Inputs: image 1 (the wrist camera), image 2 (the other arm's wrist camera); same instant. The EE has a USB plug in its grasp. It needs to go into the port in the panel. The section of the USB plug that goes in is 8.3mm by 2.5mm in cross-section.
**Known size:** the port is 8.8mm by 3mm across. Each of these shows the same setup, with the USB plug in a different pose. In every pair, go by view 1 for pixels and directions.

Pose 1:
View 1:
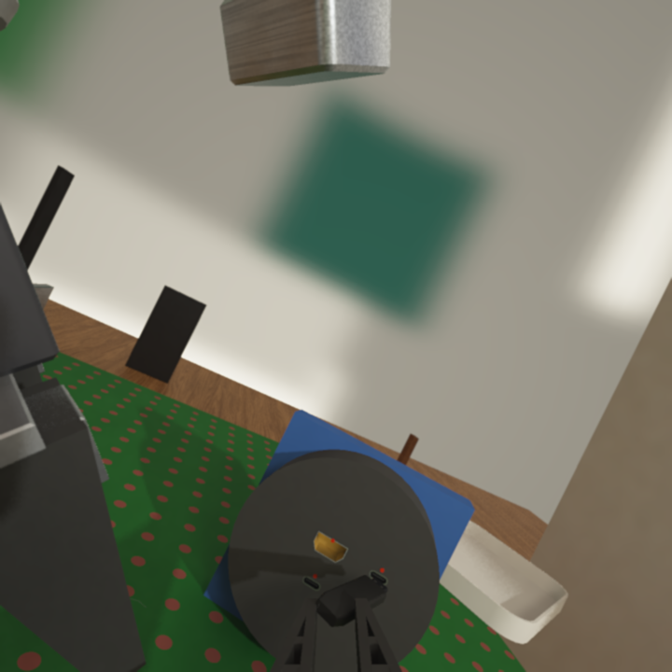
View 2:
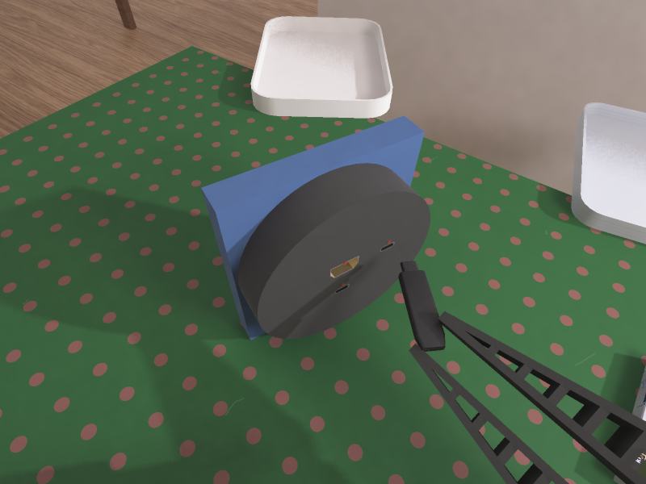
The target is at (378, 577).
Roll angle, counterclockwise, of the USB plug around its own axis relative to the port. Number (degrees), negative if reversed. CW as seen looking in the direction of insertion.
0.9
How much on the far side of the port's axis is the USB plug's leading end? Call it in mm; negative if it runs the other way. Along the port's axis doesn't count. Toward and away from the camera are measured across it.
-4.9
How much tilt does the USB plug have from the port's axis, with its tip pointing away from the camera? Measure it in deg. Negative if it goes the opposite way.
9.1
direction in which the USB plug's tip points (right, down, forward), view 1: [0.52, 0.26, 0.81]

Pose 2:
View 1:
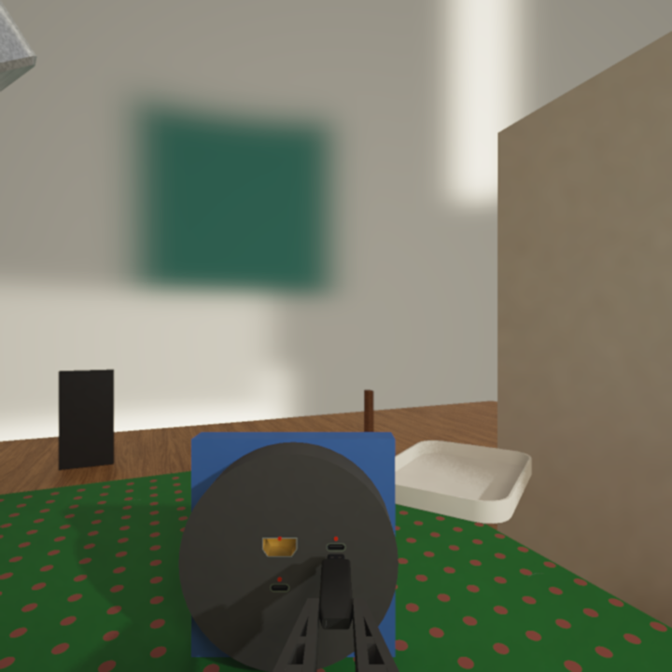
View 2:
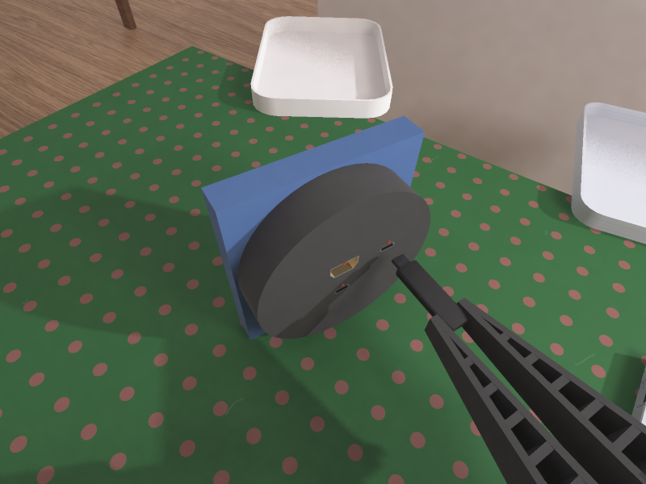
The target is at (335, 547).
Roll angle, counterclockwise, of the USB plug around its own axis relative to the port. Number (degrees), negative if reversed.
0.0
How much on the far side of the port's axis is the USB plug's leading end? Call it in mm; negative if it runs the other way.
0.0
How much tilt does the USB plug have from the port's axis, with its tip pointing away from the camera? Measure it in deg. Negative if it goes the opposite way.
0.0
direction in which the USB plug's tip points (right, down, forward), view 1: [0.00, 0.00, 1.00]

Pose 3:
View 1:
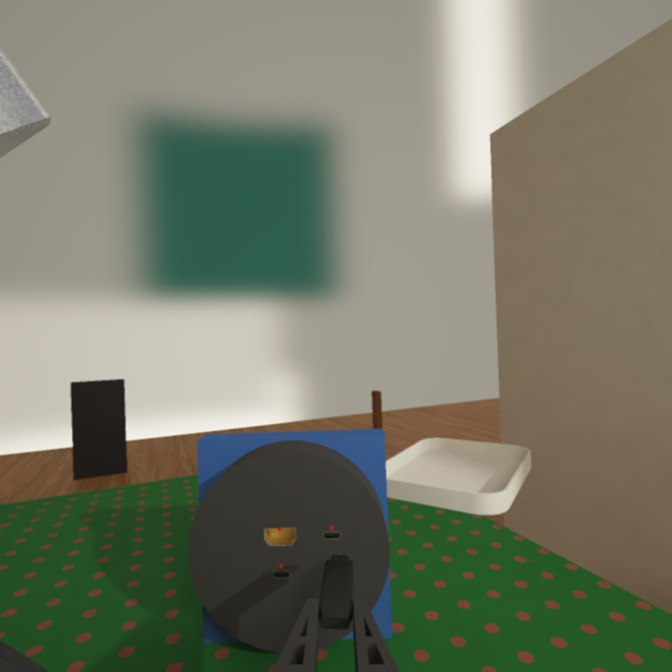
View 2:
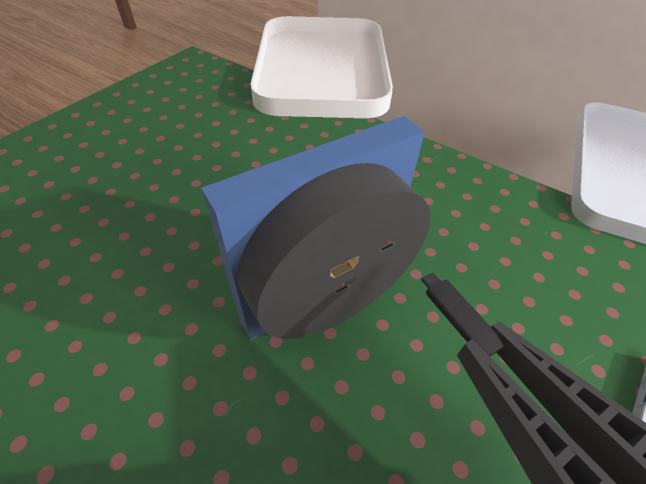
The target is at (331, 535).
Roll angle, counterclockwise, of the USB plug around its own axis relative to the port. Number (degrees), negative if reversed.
-2.0
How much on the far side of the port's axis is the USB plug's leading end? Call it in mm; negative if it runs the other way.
-2.3
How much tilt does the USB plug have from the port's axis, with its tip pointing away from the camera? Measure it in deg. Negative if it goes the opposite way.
0.5
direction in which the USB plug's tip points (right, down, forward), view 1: [0.05, 0.01, 1.00]

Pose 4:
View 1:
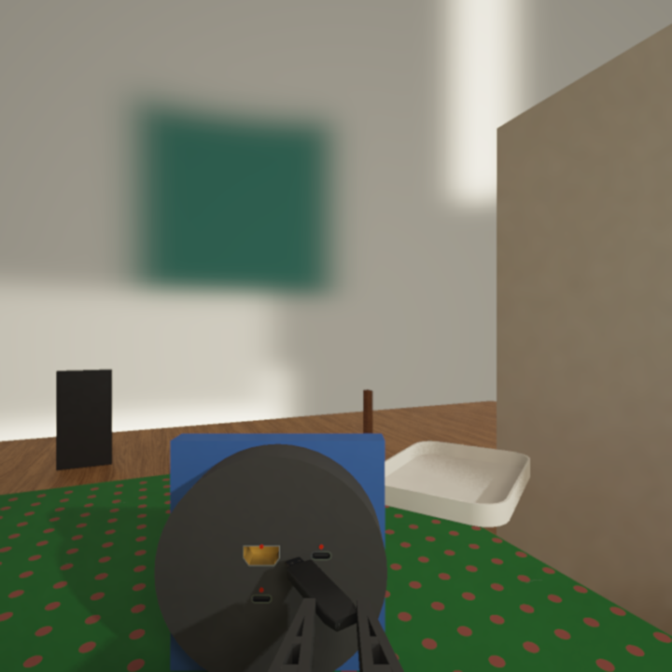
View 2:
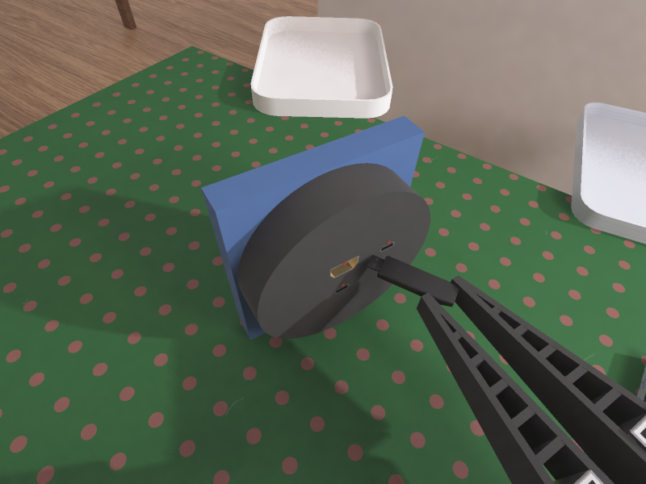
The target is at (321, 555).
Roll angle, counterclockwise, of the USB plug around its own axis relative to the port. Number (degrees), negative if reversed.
1.3
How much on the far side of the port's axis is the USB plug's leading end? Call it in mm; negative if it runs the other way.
3.0
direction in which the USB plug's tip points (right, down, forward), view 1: [-0.52, -0.02, 0.86]
